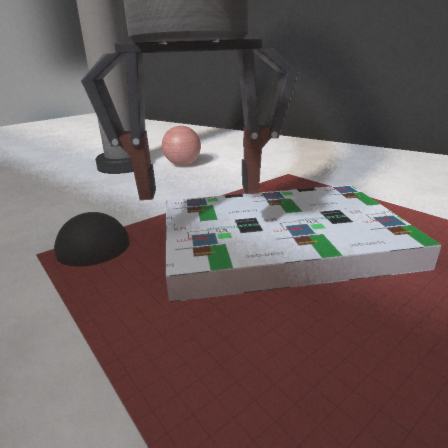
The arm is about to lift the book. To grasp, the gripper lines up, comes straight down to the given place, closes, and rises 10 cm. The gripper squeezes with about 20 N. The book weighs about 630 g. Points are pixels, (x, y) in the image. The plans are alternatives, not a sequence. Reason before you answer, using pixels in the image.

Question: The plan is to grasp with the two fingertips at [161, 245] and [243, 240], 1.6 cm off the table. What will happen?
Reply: Way in: a finger hits the book at [242, 226].
Answer: A finger hits the book on the way in.

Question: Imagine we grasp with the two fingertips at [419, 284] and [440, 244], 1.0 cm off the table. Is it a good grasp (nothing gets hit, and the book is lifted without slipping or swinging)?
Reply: Way in: clear.
The fingers overlap it by 1.4 cm from their tips.
They meet a corner or a slope.
That's too steep for friction to hold.
Answer: No
